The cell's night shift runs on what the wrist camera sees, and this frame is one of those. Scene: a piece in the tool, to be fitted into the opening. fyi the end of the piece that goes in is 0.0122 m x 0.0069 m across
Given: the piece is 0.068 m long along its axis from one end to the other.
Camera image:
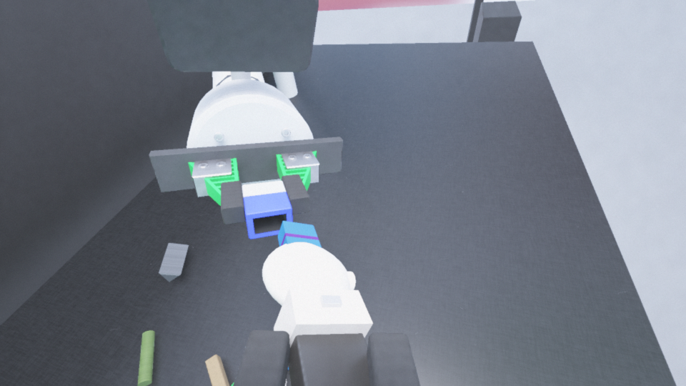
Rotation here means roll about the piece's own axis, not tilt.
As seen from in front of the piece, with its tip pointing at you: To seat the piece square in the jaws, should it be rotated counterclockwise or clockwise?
Clockwise
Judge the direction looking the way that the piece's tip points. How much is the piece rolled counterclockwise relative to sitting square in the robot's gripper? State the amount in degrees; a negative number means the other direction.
-19
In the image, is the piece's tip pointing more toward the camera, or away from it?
Away
